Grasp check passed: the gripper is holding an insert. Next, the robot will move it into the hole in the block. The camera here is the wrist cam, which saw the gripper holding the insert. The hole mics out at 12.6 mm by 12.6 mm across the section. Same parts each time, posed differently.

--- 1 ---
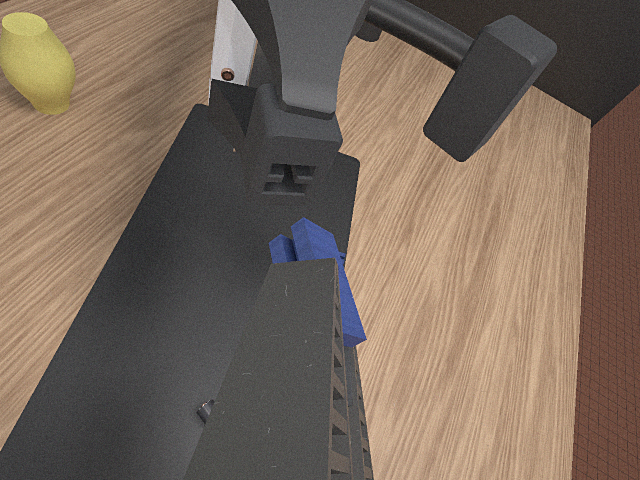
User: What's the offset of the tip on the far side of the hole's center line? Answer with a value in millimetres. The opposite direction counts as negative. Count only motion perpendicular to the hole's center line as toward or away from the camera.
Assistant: 0

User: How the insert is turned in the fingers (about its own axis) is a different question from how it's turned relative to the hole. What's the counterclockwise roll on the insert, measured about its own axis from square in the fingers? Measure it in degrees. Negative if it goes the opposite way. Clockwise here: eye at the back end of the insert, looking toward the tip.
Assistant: 27.3

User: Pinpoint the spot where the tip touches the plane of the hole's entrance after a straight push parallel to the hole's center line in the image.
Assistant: [289, 180]

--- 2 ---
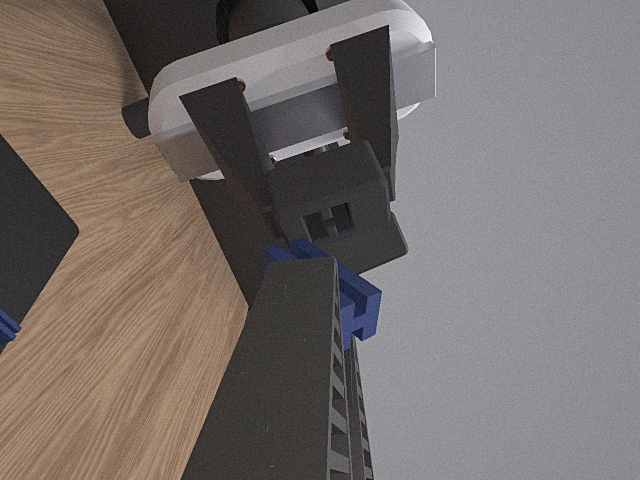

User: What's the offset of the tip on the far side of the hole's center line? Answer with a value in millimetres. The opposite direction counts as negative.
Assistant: 2

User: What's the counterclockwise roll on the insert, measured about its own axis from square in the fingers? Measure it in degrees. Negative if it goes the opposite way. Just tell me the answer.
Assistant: -30.8

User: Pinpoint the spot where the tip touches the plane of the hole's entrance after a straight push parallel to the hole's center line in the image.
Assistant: [279, 241]

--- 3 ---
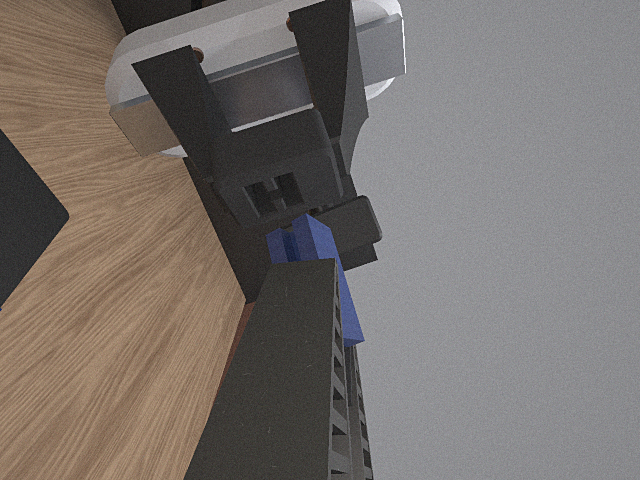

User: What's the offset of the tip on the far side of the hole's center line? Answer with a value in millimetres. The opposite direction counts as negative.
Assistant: 2

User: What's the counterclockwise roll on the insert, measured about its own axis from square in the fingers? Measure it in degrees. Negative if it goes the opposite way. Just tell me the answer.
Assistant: 20.8

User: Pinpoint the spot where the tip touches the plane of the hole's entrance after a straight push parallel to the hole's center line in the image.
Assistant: [291, 198]

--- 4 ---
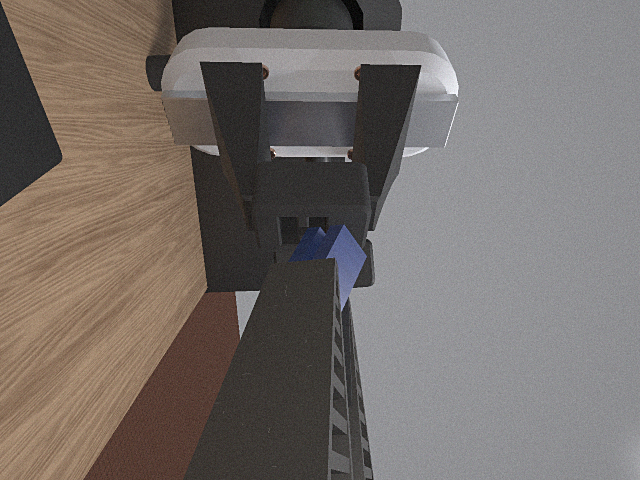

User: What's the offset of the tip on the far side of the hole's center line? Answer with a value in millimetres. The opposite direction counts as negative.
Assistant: -3

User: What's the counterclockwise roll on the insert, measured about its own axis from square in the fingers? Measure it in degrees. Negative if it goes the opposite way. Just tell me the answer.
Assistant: 25.5

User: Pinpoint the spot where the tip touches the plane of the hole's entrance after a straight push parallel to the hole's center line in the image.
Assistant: [336, 226]

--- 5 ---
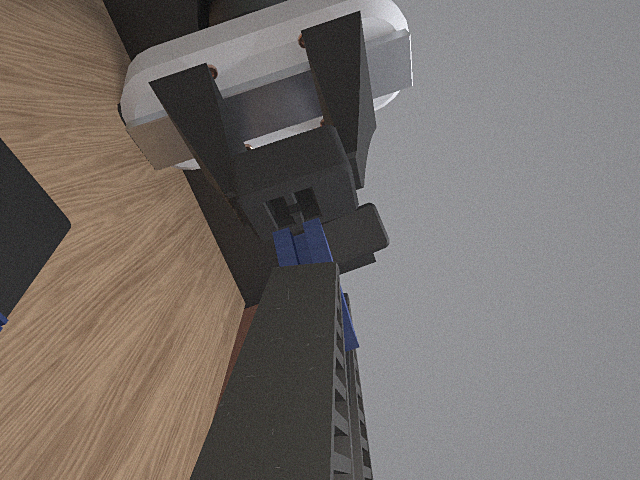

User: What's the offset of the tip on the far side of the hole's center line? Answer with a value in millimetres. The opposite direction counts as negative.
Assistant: 0

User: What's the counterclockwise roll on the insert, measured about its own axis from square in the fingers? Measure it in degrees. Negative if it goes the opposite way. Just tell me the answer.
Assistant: 0.0

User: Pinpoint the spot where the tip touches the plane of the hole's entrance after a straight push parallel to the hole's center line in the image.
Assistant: [294, 210]

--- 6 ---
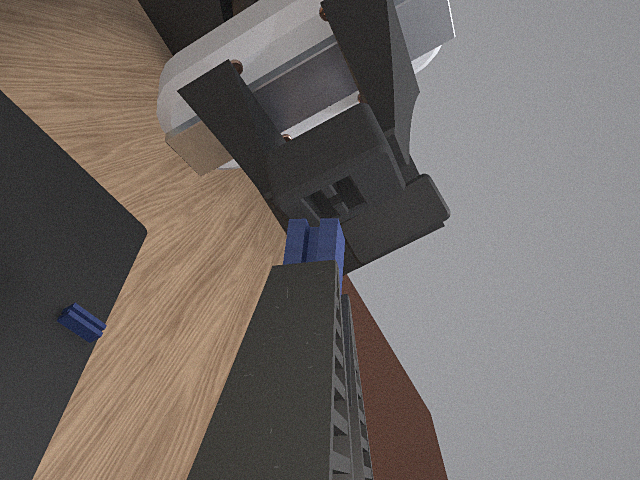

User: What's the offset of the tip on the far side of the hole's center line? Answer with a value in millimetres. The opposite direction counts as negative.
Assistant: 2

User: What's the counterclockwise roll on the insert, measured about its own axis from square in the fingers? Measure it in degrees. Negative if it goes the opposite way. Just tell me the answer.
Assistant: -1.3

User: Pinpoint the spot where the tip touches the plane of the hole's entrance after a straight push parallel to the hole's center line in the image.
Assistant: [313, 213]

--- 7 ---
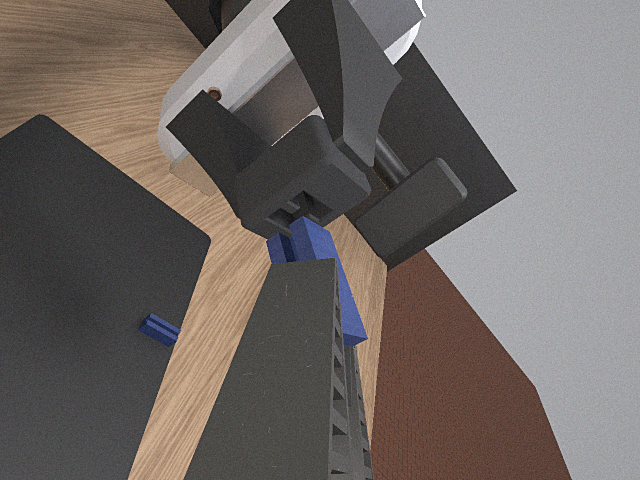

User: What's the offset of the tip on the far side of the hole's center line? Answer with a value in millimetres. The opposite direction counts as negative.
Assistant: 1

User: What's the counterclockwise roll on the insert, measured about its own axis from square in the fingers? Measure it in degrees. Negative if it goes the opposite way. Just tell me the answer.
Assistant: 24.6

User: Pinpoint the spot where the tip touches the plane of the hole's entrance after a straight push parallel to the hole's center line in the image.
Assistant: [294, 219]

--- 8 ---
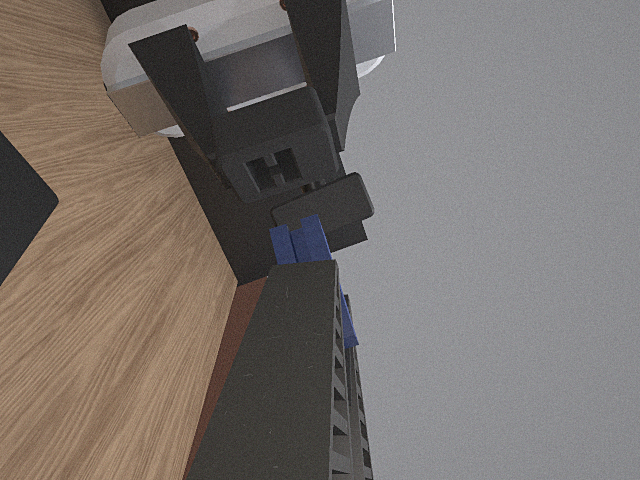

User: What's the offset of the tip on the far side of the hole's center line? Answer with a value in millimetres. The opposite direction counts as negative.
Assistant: 1

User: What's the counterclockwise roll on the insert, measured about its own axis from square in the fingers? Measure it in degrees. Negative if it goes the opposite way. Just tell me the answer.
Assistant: 0.0

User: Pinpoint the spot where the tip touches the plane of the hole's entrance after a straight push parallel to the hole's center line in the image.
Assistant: [282, 172]
